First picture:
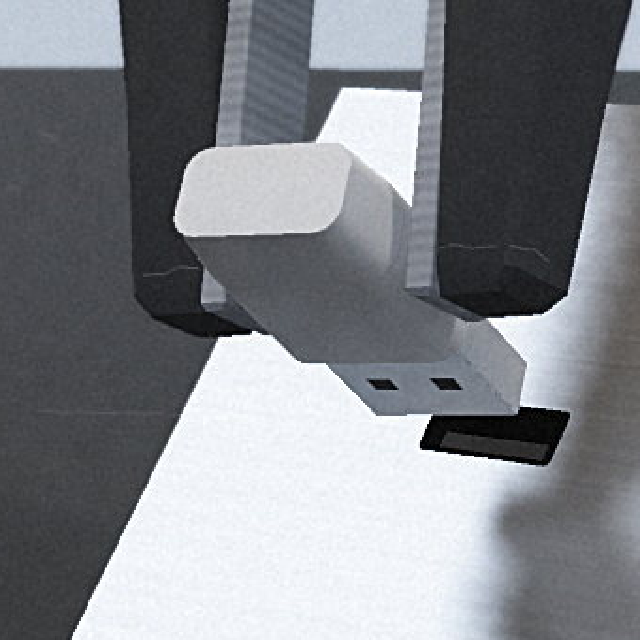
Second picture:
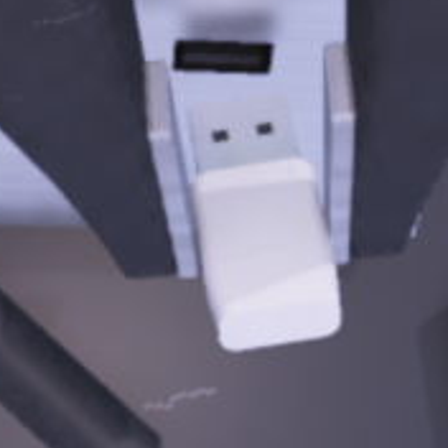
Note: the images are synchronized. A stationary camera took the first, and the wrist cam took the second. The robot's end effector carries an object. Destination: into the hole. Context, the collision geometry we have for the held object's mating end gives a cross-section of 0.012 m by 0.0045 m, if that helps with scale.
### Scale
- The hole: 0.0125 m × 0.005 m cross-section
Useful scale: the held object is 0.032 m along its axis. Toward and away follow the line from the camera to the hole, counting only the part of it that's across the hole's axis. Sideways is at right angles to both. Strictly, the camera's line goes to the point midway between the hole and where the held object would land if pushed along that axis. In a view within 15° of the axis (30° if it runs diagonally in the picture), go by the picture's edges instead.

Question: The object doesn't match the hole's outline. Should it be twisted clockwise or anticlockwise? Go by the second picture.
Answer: clockwise

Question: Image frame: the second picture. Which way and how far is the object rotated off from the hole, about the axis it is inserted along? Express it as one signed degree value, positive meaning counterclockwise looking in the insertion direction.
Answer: +10°

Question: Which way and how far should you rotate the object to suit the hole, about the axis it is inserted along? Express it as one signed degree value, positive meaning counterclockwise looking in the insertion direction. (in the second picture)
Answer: -10°

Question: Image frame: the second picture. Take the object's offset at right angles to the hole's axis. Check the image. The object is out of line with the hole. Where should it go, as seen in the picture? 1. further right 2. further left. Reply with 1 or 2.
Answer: 2

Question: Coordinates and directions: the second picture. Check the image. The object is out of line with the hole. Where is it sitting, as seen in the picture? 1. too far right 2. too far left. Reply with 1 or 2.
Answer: 1

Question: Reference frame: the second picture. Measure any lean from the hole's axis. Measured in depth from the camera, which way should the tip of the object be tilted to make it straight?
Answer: Away from the camera

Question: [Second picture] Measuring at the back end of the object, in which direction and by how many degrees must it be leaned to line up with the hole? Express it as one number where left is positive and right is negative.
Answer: +5°

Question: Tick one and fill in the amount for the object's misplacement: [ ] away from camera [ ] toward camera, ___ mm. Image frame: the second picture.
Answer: Away from camera, 1.7 mm

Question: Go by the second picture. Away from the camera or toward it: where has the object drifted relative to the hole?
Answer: Away from it
